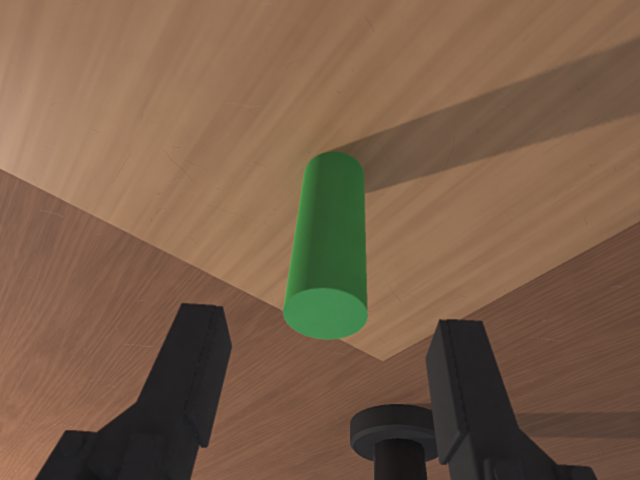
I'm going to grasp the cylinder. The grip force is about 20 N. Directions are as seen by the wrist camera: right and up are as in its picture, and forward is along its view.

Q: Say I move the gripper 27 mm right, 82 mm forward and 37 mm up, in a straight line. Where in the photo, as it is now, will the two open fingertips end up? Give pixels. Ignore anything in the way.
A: (321, 215) and (443, 221)

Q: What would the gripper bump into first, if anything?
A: The cylinder
